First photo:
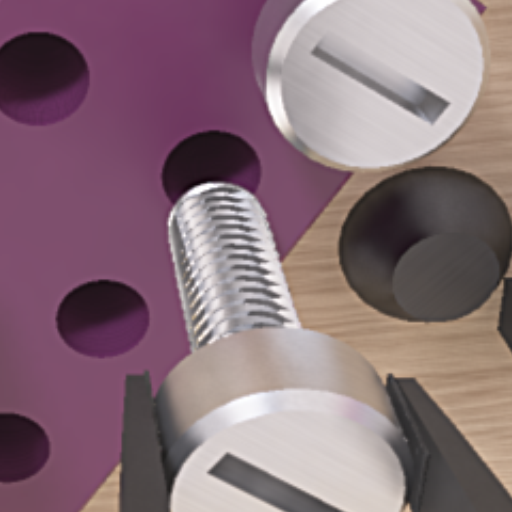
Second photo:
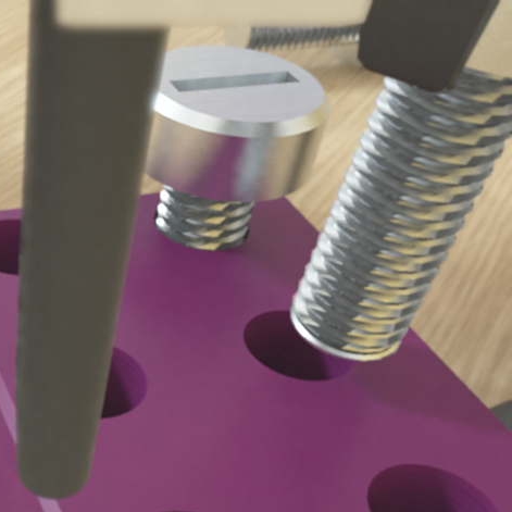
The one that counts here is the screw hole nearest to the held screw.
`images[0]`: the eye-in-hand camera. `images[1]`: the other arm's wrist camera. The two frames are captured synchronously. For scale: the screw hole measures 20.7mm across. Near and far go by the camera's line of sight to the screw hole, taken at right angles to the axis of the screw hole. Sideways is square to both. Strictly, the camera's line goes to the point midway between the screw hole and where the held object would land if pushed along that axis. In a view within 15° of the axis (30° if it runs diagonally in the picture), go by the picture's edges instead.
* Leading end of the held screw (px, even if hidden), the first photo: x=215, y=221
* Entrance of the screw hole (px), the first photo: x=211, y=175
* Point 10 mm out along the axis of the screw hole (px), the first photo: x=218, y=199
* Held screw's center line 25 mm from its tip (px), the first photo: x=235, y=298
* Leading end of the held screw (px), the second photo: x=342, y=327
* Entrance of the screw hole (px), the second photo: x=299, y=344
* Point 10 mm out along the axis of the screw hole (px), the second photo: x=314, y=301
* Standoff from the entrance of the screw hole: 7.8 mm
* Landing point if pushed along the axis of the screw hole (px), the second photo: x=330, y=360
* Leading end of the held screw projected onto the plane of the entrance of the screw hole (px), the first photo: x=209, y=201
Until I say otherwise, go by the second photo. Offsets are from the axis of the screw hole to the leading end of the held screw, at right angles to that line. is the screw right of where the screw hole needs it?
yes
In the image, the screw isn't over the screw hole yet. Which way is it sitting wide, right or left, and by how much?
Right, 6.1 mm
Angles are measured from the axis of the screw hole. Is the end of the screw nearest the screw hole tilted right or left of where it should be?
left
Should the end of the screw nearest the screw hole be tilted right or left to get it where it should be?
right
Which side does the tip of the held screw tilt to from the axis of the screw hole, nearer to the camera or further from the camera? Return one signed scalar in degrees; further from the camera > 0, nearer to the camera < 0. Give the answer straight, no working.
+0.9
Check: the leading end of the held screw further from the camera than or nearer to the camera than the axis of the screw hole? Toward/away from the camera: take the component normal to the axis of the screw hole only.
Nearer
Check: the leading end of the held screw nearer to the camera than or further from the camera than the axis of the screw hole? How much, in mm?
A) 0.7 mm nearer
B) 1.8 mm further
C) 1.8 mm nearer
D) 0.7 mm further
C
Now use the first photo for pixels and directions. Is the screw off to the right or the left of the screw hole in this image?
The left
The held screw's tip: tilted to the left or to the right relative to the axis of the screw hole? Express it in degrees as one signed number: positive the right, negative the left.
+1.0
